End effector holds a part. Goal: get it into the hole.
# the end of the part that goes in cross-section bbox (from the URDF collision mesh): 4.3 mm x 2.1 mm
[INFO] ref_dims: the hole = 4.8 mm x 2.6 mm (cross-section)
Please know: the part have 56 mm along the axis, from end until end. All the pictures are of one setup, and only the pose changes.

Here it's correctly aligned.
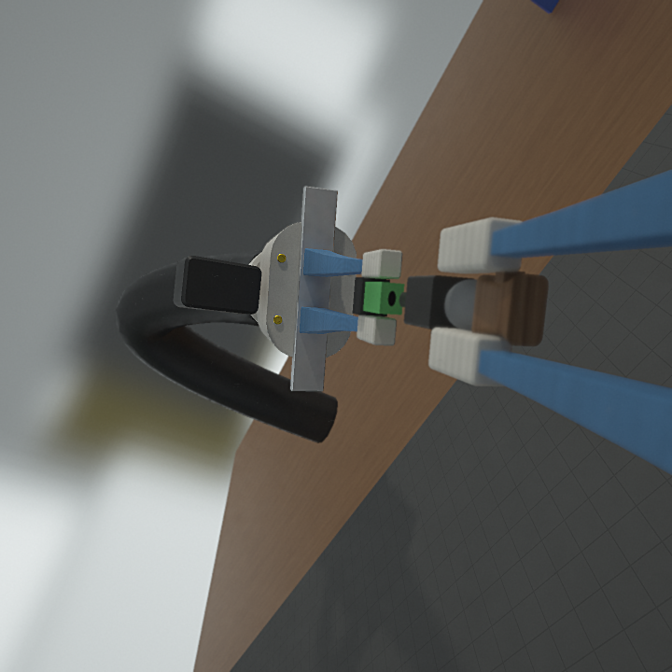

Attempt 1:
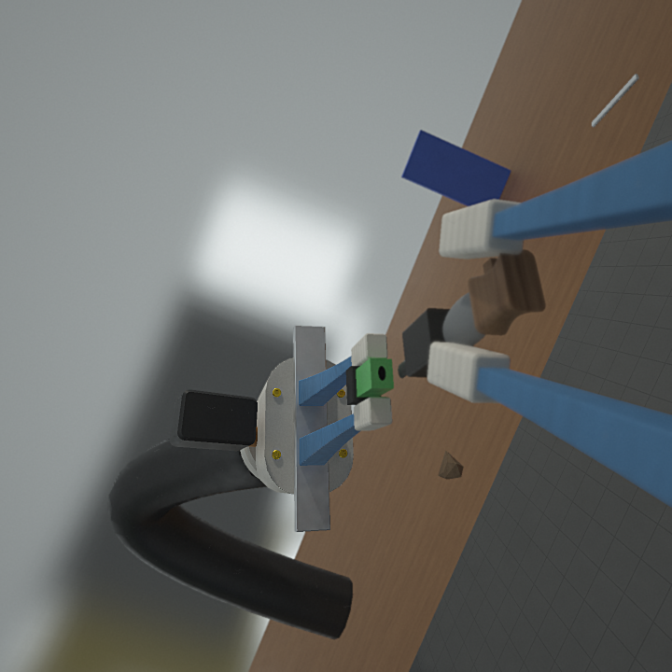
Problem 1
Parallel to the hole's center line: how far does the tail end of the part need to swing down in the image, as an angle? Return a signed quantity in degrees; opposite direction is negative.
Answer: 4

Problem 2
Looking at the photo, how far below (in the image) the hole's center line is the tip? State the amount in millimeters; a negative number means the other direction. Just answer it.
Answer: 2.8
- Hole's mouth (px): (382,373)
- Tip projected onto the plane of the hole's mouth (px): (383,382)
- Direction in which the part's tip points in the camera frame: [-0.25, 0.36, 0.90]

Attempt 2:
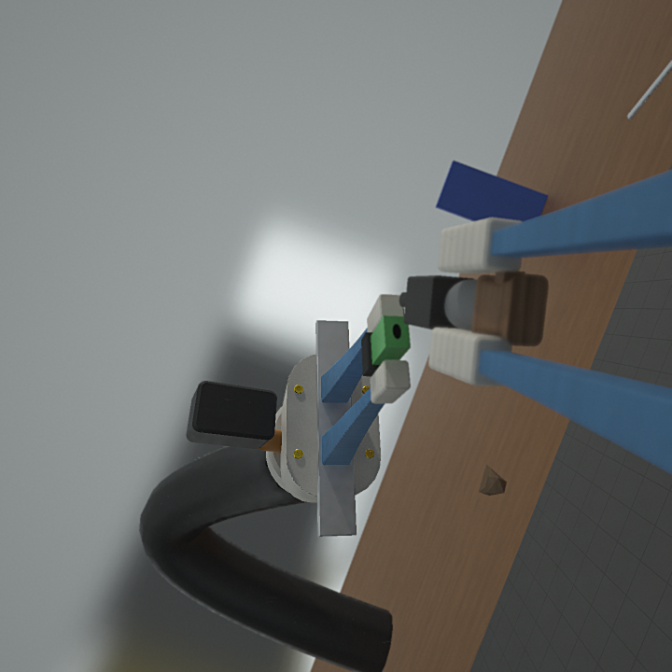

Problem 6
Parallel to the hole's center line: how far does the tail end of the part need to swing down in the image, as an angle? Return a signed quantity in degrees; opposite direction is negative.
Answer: -27

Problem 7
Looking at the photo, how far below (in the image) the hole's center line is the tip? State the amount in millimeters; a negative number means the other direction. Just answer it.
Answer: -8.9
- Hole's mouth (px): (396,331)
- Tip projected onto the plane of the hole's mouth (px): (399,303)
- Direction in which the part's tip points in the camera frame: [-0.25, -0.11, 0.96]

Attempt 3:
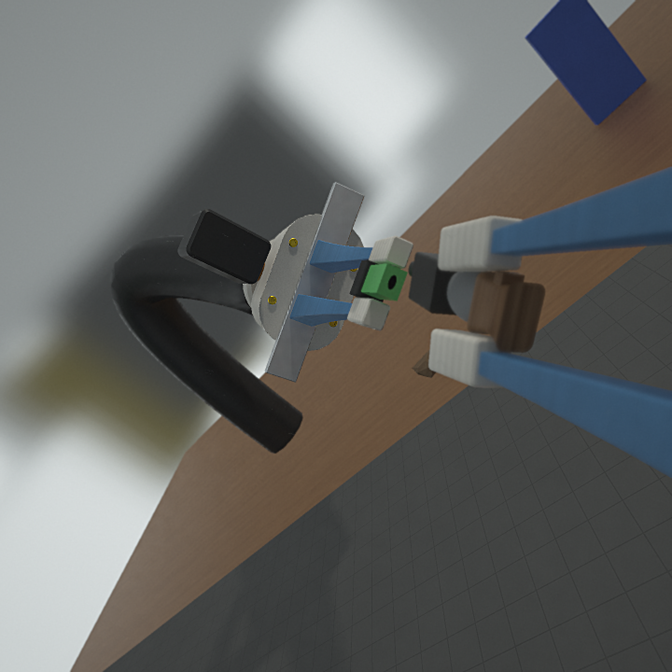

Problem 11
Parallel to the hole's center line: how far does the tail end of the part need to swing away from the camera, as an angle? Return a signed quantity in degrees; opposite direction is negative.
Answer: 4

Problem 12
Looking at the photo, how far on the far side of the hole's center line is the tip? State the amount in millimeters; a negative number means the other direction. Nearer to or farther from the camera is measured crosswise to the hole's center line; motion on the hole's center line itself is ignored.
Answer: 1.6
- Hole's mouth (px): (392,282)
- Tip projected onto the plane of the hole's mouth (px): (396,269)
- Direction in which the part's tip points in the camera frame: [-0.18, -0.29, 0.94]

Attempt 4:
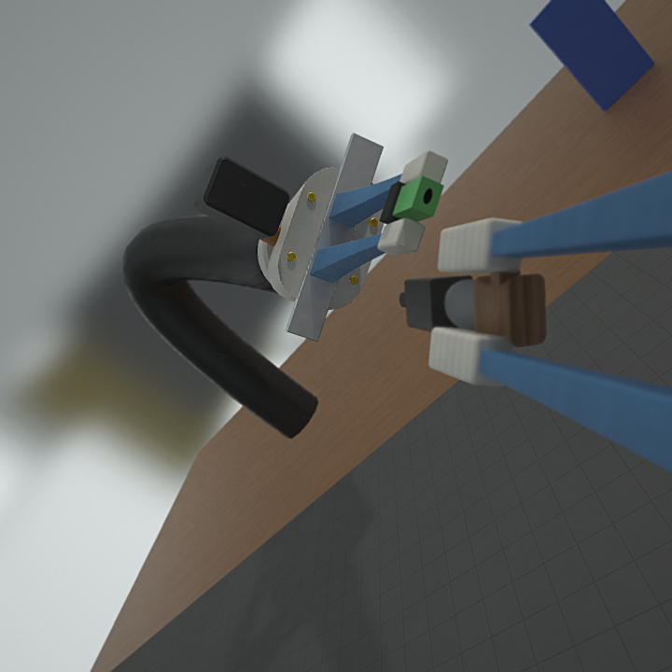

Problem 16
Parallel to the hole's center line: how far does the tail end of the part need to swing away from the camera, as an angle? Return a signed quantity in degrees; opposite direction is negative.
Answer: -1

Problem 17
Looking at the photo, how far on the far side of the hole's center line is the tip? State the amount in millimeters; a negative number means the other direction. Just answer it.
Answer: -14.3
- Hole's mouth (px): (428,196)
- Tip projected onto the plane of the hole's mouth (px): (398,299)
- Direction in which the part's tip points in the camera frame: [-0.25, -0.11, 0.96]

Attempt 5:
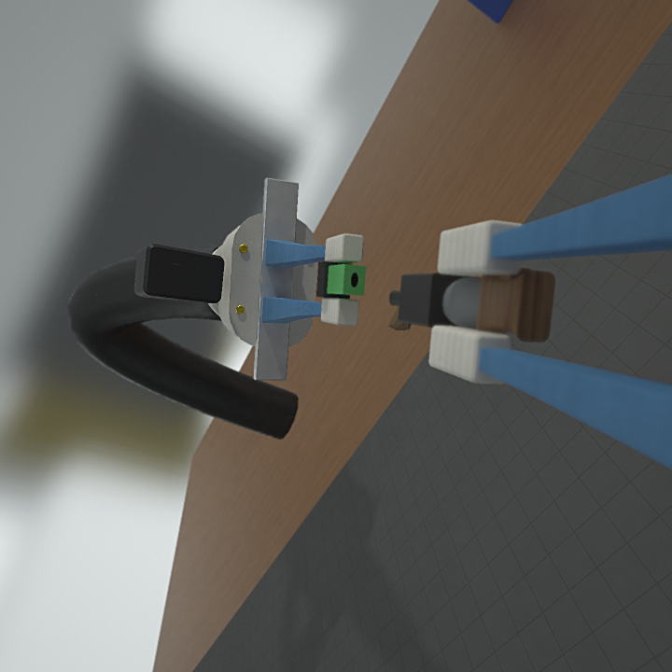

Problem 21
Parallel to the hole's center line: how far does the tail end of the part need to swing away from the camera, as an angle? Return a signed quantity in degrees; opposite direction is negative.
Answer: 0

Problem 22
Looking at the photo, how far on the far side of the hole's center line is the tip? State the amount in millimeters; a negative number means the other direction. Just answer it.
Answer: 4.0
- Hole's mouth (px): (354,280)
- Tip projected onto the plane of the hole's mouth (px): (365,296)
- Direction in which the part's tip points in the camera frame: [-0.33, -0.10, 0.94]

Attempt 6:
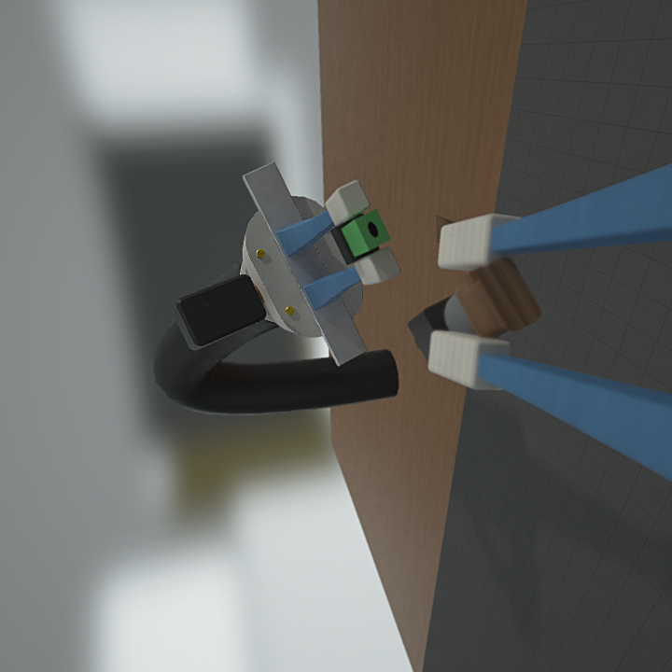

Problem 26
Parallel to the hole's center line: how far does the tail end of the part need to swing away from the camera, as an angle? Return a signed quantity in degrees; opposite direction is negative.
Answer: 5

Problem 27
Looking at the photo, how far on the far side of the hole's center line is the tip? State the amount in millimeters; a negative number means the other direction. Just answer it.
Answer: 8.6
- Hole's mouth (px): (373,229)
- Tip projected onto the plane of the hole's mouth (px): (415,343)
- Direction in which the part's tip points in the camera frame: [-0.10, 0.17, 0.98]

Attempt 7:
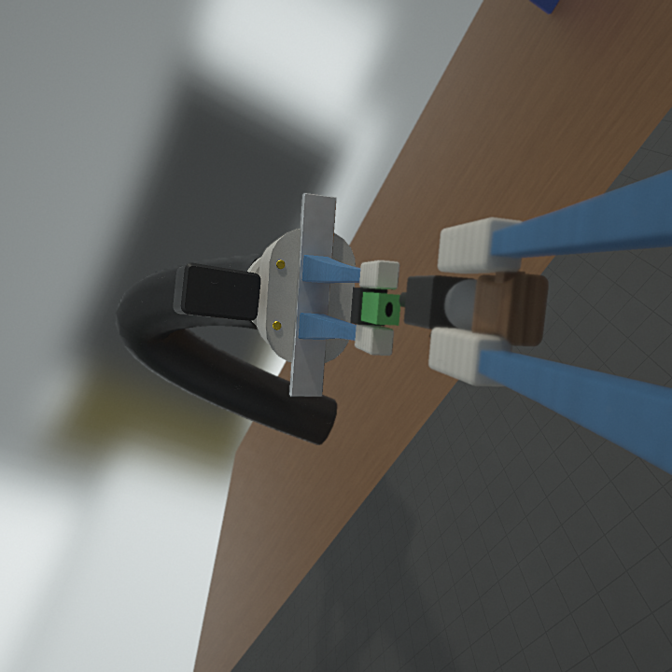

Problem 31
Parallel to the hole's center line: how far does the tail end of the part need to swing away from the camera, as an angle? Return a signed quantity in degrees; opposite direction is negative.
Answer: 0
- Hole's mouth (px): (389,309)
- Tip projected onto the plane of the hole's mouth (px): (390,298)
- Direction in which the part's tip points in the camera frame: [-0.25, -0.11, 0.96]
